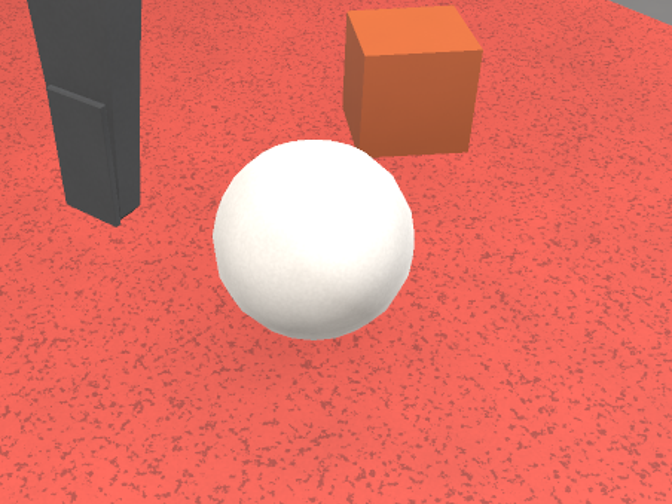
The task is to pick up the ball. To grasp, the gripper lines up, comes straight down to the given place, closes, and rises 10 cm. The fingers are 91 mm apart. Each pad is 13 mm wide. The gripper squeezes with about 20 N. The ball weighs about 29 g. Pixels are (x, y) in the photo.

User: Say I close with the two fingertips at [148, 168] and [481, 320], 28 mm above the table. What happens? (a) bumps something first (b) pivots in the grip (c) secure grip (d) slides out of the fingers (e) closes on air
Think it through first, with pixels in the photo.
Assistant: Way in: clear.
The fingers overlap it by 18 mm from their tips.
Width at the pads: 43 mm
Once gripped, the pads press on it about 10° from head-on.
Weight: about 29 g
Center of mass: [312, 239], 7 mm horizontally from the middle of where it's gripped
The pads can hold that.
Answer: c
